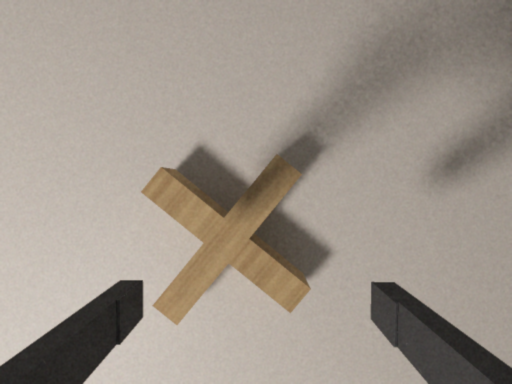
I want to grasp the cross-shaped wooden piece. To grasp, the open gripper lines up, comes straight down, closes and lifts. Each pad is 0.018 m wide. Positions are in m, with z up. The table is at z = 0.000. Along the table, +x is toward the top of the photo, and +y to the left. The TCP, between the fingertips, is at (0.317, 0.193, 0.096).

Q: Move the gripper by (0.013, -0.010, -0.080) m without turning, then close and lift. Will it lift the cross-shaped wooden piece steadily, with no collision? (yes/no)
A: no
